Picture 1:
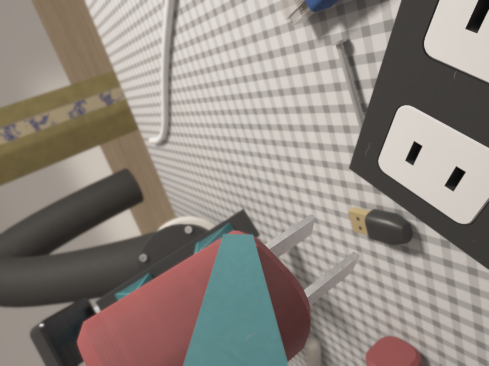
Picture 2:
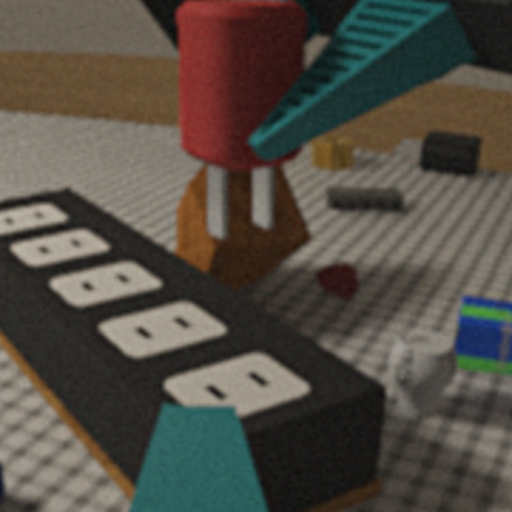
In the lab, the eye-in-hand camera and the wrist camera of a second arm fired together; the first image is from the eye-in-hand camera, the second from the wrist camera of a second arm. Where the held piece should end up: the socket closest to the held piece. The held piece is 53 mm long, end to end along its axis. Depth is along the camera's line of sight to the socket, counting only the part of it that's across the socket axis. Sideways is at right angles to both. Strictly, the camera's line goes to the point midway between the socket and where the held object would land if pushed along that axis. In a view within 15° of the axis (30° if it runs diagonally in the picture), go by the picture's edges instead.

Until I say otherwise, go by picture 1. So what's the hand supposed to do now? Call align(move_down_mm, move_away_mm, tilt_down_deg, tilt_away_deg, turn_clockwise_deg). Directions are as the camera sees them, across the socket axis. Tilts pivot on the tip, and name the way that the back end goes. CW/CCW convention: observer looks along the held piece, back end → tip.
align(-0.4, 0.5, 0, 0, 0)

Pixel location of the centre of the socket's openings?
x=433, y=165

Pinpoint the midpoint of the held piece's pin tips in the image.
x=332, y=241

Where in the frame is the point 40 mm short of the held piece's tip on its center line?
x=179, y=353

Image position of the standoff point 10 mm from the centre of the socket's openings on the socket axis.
x=411, y=181

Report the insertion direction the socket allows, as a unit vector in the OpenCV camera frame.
[0.79, -0.43, 0.43]

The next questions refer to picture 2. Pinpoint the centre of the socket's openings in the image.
x=237, y=385

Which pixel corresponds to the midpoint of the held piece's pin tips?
x=240, y=230

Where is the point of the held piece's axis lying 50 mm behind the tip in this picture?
x=241, y=15

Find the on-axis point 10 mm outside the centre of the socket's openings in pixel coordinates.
x=237, y=350

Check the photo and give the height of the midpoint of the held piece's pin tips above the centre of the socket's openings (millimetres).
41.2 mm

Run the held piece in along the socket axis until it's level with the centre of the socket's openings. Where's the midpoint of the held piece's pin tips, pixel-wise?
x=238, y=384

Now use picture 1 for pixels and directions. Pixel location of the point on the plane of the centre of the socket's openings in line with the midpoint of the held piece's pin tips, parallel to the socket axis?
x=435, y=166

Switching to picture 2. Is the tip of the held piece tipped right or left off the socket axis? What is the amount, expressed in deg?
0 deg

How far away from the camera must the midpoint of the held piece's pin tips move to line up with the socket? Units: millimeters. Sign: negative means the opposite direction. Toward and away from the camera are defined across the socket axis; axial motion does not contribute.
-0.5

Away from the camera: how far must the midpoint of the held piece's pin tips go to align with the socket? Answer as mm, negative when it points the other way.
-0.5
